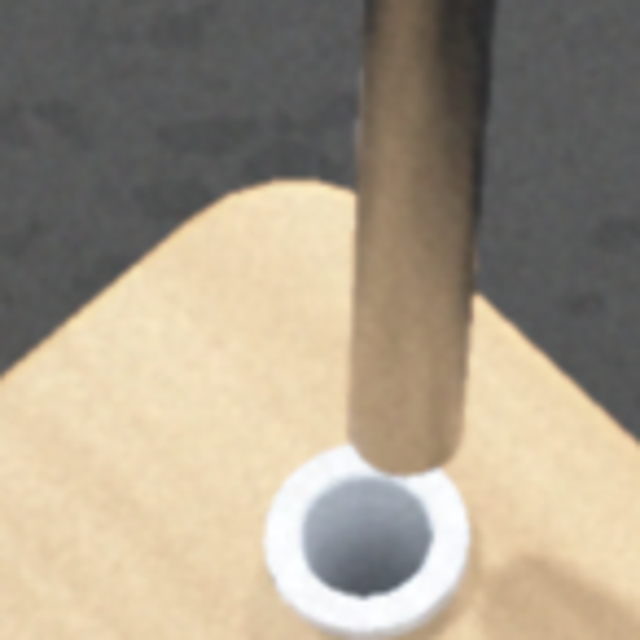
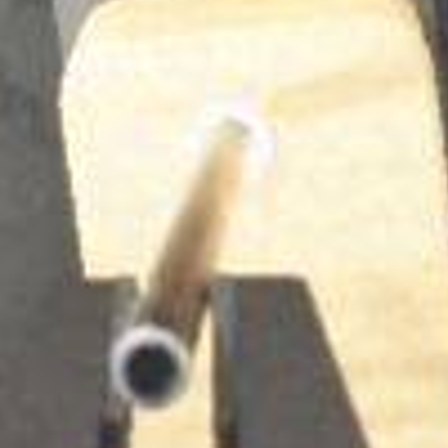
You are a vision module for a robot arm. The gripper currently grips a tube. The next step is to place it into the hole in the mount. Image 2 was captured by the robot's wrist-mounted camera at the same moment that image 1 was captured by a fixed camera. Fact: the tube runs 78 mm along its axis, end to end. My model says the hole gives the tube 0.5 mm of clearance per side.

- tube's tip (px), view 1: [404, 428]
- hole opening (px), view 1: [365, 535]
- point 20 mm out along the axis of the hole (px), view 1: [329, 372]
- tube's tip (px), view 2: [227, 144]
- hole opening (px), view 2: [230, 144]
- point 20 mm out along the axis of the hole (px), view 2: [226, 210]
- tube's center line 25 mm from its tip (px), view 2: [210, 194]
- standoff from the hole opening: 8.7 mm
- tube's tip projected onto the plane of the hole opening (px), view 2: [229, 118]
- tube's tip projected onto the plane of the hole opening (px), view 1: [418, 497]
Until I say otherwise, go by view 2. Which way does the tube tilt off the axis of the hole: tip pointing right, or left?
right
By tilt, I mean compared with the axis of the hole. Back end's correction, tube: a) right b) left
a
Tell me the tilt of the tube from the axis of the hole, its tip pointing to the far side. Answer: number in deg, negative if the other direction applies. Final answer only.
10
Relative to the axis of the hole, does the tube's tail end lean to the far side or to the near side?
near side
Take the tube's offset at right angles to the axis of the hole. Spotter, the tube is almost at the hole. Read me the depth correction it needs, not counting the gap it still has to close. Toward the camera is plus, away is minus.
-3.5 mm
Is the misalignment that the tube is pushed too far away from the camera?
No
